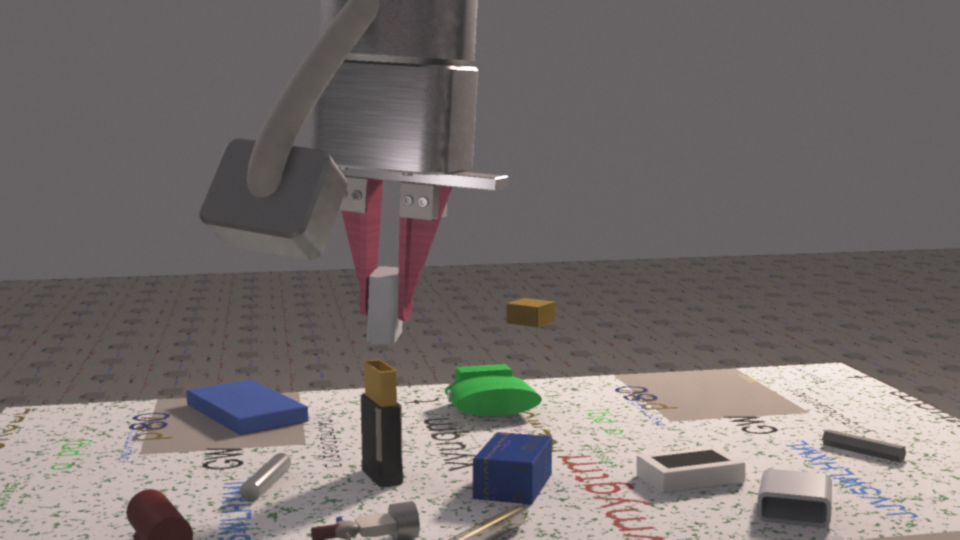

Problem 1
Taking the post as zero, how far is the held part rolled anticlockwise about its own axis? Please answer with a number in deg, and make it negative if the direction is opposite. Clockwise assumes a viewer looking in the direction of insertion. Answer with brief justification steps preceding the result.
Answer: Across its bottom, its midline runs from (370, 335) to (398, 337)
Matched to the post, that would run from (371, 337) to (397, 336)
So it's rolled about 28° clockwise
Final answer: -28
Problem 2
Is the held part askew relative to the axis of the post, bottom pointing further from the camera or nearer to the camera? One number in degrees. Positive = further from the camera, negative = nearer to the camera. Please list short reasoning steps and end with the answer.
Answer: If it were straight, the held part would be seen about 78° from end-on
It's seen about 77° from end-on
Its top leans 78 - 77 = 1° nearer to the camera, so its bottom points further from the camera
Final answer: 1
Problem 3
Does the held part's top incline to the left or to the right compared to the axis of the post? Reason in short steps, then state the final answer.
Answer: Bottom at (384, 336)
30 mm back along its center line: (387, 278)
If it were straight, that would be at (383, 278)
The difference has a component of 3.7 px to the right
At about 2.0 px/mm, that's 3.7 / 2.0 = 1.8 mm
Its top leans asin(1.8 / 30) = 3° that way, so its bottom points to the left
Final answer: right
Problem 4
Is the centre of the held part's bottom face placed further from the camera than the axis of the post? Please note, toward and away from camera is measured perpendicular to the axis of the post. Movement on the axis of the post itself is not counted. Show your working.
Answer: Bottom at (384, 336), post at (380, 365)
Gap along the axis ≈ 11.8 mm
Pushed straight on, it lands at (385, 359)
Its miss has a component of 6.0 px further from the camera
Scale that way ≈ 0.47 px/mm
Offset = 6.0 / 0.47 = 12.8 mm
Final answer: yes
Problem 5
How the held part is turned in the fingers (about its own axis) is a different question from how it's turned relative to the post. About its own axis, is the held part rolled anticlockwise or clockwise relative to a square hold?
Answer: anticlockwise
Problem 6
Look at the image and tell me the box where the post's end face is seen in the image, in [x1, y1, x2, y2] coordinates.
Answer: [363, 359, 397, 372]
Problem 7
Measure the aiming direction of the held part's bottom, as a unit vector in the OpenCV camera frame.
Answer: [-0.06, 0.98, 0.18]
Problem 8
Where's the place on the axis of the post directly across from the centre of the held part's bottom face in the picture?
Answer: (379, 342)
